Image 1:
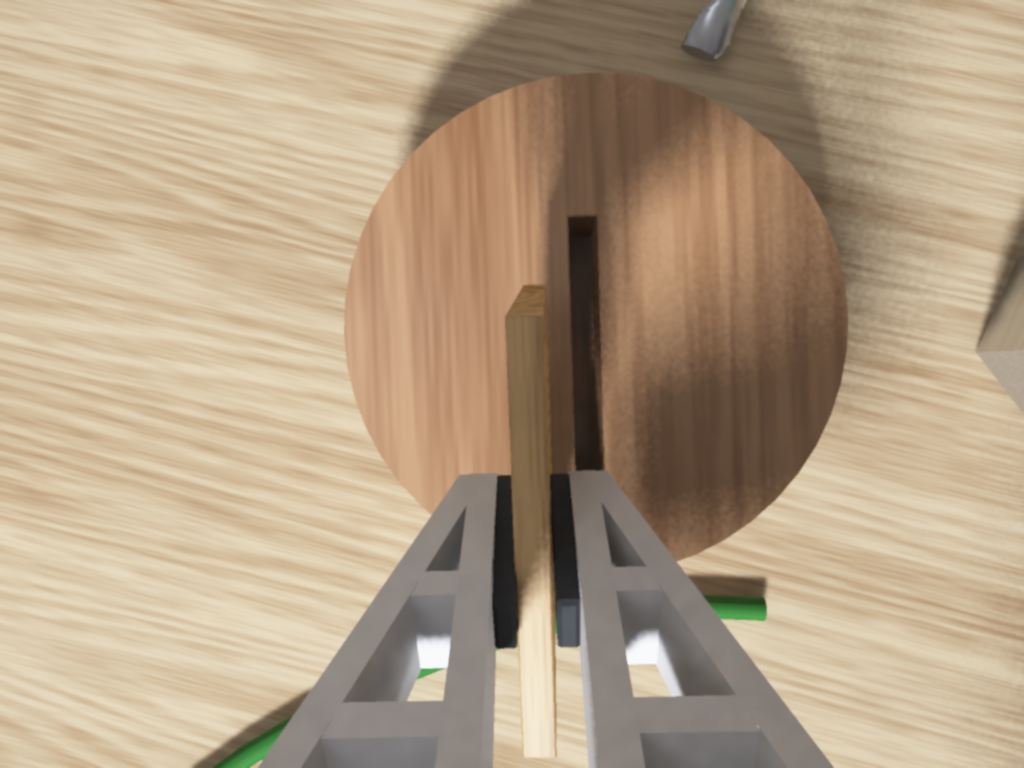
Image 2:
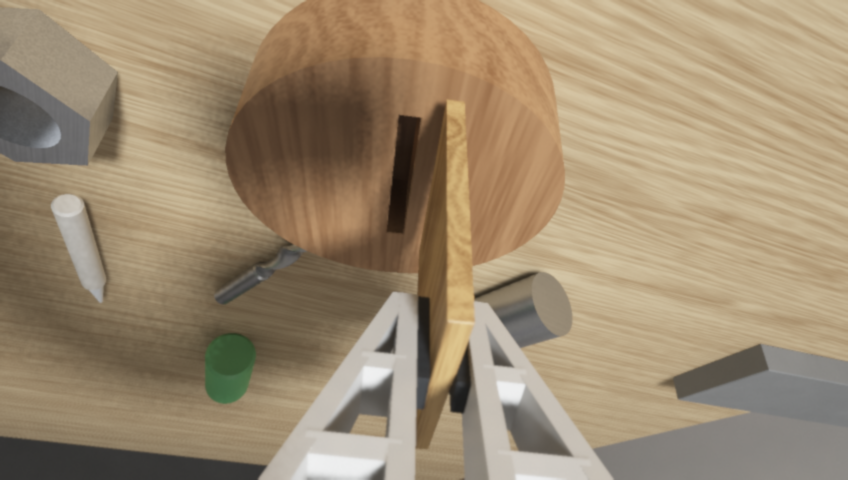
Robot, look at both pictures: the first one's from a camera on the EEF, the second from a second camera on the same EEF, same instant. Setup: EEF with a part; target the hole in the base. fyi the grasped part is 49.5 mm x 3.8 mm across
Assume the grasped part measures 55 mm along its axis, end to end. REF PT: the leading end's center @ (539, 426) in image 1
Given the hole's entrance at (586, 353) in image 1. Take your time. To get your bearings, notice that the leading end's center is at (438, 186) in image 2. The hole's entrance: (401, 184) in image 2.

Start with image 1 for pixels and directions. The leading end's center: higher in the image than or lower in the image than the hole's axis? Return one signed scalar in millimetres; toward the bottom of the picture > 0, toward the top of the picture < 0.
+13.1

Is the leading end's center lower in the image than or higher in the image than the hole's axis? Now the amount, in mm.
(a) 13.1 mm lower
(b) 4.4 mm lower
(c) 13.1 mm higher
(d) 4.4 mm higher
a

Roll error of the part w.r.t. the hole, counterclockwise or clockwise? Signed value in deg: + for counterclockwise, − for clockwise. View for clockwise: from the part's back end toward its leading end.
0

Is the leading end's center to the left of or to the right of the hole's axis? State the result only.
left

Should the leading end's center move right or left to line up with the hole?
right

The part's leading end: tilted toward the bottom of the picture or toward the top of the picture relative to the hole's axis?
up

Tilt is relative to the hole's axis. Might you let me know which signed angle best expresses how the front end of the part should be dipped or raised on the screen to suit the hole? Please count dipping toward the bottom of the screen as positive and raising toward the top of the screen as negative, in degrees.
+10°
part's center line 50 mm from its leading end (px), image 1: (533, 531)
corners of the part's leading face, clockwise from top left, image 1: (523, 284), (546, 284), (554, 559), (533, 559)
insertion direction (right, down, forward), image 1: [0.05, -0.01, 1.00]
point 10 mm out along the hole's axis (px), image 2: (398, 213)
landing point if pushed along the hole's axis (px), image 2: (439, 157)
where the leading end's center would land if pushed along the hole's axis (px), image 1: (540, 422)

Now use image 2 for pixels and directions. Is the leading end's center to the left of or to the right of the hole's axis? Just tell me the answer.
right

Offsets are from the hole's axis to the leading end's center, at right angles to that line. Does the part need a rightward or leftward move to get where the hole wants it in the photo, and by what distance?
Leftward, 9.8 mm
